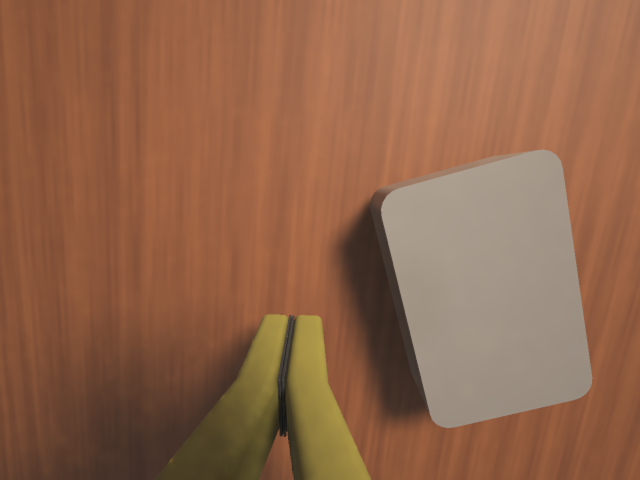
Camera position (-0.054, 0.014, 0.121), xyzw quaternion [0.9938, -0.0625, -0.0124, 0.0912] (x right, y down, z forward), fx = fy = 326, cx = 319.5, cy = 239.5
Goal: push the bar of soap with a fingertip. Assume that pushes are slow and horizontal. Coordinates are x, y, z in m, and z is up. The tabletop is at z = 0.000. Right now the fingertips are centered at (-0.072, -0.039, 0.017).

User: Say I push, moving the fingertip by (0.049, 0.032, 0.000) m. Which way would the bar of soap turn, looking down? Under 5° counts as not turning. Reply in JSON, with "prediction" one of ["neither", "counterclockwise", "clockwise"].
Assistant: {"prediction": "clockwise"}

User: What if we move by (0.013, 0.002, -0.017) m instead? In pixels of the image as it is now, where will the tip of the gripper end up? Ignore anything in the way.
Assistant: (328, 310)

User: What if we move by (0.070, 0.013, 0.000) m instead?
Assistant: (497, 279)

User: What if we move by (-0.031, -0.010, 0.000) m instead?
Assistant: (208, 376)
